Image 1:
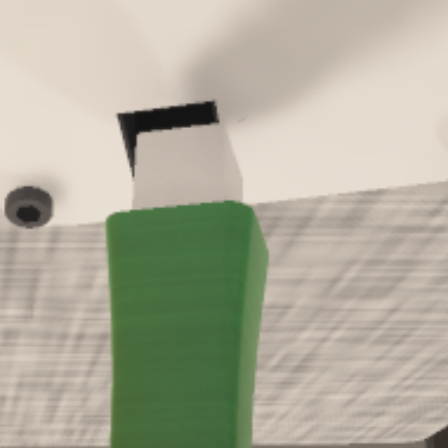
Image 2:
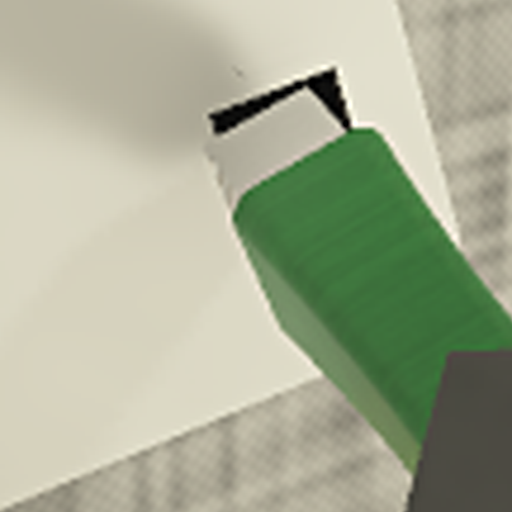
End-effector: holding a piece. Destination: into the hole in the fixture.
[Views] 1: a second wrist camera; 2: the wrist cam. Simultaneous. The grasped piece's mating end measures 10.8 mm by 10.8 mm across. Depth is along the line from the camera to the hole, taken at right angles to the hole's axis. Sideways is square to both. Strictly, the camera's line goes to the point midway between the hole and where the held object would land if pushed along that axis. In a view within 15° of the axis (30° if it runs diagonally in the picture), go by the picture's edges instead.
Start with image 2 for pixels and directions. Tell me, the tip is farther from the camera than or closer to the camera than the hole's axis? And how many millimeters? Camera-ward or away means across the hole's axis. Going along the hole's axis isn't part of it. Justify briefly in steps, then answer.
Image 2: tip at (271, 158), hole at (289, 145)
Image 1: tip at (190, 152), hole at (173, 142)
Let g be the gap along the axis, d the offset away from image 2's camera, and s the offset to the right in image 2
s ≈ -2.0 mm
In image 2 it looks 0.2 mm out along the axis: 0.54 g + 0.84 d + 0.01 s = 0.2
In image 1 it looks 2.1 mm across the axis (right is positive): -0.96 d + 0.26 s = 2.1
Solving: g = 4.7 mm, d = -2.7 mm
Final answer: closer, 2.7 mm
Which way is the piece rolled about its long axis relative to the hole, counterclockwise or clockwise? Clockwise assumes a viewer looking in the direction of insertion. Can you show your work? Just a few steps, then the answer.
Across its tip, its midline runs from (222, 186) to (320, 130)
Matched to the hole, that would run from (220, 183) to (321, 134)
So it's rolled about 5° counterclockwise
Final answer: counterclockwise
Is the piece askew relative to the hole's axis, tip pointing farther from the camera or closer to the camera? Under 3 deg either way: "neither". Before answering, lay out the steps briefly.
If it were straight, the piece would be seen about 33° from end-on
It's seen about 39° from end-on
Its back end leans 39 - 33 = 6° farther from the camera, so its tip points closer to the camera
Final answer: closer
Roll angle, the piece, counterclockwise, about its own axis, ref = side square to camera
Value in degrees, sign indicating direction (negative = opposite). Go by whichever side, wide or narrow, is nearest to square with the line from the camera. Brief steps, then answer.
Across its tip, its midline runs from (222, 186) to (320, 130)
Square to the camera, that would run from (227, 194) to (315, 122)
So it's rolled about 12° clockwise
Final answer: -12
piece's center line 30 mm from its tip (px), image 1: (183, 373)
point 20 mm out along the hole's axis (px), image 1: (178, 261)
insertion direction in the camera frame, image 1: [0.05, -0.68, 0.73]
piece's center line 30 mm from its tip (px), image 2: (426, 353)
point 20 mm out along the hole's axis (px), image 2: (350, 259)
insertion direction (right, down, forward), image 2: [-0.31, -0.34, 0.89]
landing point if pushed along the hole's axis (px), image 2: (259, 133)
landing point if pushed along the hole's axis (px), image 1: (188, 126)
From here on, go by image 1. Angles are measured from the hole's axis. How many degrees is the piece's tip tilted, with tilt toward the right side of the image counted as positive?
4°
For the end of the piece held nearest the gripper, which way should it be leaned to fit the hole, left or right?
right
